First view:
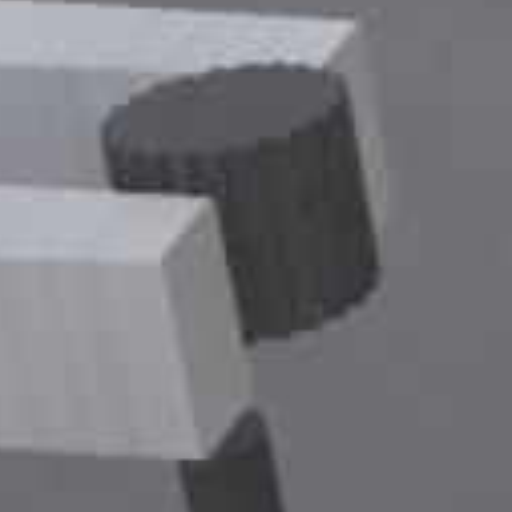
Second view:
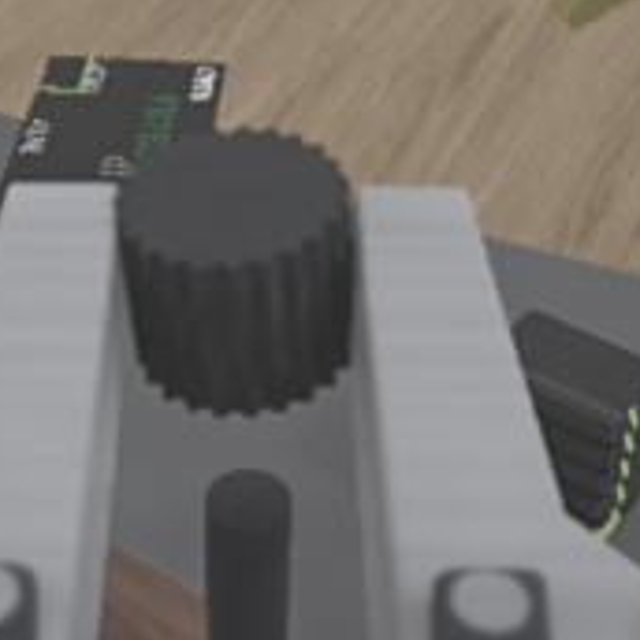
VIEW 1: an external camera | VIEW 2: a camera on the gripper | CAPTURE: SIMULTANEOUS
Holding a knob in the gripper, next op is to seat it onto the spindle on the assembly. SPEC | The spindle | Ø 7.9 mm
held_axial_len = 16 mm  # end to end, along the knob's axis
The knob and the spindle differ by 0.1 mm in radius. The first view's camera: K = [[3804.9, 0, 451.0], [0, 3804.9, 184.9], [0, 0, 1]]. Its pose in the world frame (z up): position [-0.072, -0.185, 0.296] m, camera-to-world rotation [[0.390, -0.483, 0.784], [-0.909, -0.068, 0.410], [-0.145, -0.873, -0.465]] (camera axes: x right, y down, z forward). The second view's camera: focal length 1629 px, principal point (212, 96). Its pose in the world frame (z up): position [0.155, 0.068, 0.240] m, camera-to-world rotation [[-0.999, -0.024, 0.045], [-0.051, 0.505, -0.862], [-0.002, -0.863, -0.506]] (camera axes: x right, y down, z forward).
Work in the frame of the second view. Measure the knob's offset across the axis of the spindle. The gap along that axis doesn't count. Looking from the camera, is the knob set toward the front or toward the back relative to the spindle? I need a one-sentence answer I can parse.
It is set toward the back.
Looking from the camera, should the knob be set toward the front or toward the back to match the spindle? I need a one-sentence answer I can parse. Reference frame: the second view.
It should be set toward the front.
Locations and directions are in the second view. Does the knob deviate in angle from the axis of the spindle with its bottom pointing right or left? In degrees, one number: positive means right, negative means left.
+5.6
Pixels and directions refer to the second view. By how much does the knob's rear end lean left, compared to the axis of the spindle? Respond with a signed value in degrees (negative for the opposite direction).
+5.6
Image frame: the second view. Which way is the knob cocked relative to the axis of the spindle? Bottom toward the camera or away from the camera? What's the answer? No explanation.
Away
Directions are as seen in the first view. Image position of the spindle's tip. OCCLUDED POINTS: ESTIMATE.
(219, 431)
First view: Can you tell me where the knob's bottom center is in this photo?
(259, 294)
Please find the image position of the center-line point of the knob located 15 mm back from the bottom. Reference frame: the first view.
(226, 122)
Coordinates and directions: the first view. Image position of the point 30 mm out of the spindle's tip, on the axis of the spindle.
(153, 111)
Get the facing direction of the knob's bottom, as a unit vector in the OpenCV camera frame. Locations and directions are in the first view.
[0.16, 0.92, 0.37]
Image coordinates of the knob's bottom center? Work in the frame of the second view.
(247, 339)
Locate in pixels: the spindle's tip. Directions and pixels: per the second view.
(248, 499)
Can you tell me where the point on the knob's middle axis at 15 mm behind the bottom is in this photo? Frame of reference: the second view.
(231, 205)
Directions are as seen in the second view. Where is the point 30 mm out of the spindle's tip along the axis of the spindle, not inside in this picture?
(252, 225)
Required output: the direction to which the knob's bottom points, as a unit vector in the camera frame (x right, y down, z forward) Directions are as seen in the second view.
[0.10, 0.83, 0.54]
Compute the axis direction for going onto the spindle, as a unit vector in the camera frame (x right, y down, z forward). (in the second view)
[0.00, 0.86, 0.51]
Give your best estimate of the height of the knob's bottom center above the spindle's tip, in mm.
13.5 mm
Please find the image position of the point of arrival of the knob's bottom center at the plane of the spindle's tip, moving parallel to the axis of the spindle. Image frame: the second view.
(245, 453)
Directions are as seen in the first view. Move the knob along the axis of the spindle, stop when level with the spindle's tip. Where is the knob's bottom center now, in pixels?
(286, 435)
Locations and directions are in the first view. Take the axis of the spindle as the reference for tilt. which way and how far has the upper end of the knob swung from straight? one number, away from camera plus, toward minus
+6.3°
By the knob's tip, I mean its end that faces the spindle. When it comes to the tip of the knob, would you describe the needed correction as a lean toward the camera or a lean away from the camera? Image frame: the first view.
Away
